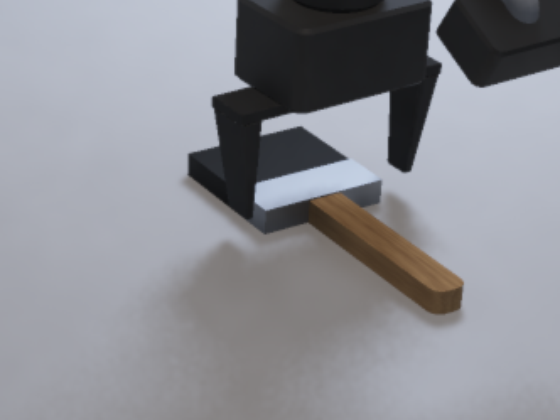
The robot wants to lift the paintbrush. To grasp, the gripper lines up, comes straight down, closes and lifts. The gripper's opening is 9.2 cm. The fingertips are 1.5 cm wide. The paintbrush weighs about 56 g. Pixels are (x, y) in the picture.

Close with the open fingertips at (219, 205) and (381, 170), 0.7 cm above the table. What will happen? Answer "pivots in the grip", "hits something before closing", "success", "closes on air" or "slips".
success
